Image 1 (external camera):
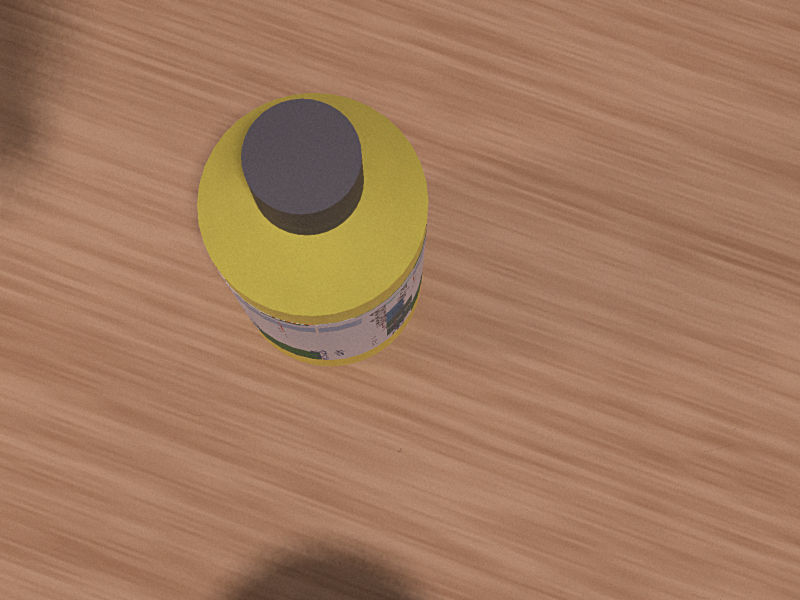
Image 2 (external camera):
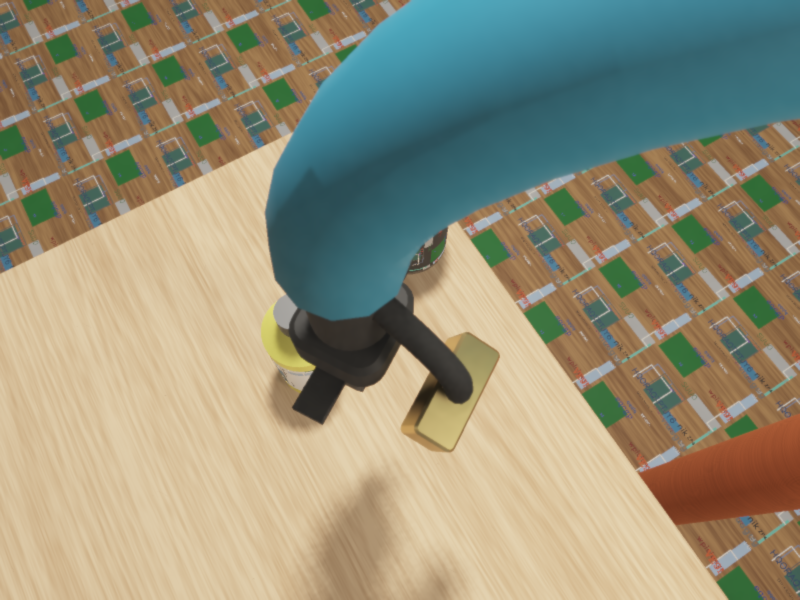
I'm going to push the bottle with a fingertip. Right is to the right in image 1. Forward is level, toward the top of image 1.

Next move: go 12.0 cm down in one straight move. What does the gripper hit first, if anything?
Nothing
